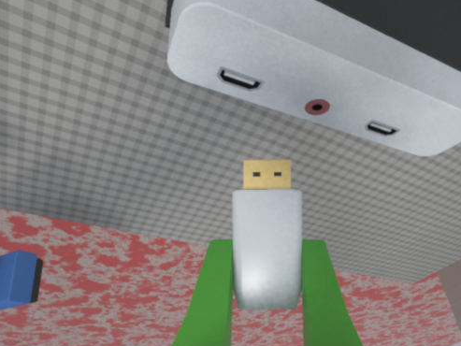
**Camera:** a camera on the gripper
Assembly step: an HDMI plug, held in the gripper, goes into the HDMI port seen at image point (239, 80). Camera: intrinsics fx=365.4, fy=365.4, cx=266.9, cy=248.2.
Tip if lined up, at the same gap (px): (237, 177)
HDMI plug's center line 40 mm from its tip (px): (267, 292)
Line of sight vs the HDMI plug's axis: 80°
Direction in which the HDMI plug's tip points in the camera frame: [0.00, -1.00, -0.06]
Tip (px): (267, 160)
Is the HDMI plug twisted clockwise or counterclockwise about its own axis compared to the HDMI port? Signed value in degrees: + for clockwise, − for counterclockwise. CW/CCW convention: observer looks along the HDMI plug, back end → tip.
-27
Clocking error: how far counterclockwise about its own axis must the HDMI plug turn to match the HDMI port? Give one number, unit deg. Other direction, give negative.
-27
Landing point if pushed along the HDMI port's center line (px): (267, 56)
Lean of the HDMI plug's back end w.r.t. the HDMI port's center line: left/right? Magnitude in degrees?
Right, 1°
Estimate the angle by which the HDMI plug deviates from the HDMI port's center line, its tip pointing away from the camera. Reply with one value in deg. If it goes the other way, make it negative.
-19
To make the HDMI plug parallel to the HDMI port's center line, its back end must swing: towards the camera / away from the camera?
Towards
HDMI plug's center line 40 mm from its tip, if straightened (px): (267, 293)
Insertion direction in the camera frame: [0.00, -0.96, 0.27]
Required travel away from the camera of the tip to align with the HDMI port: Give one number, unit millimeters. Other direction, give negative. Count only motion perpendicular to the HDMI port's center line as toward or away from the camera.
11.5
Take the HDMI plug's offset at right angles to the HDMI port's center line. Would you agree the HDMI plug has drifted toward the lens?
Yes
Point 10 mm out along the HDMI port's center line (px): (238, 104)
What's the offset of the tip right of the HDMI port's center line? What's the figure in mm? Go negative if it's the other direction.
9.3
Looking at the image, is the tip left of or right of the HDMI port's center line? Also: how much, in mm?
Right, 9.3 mm
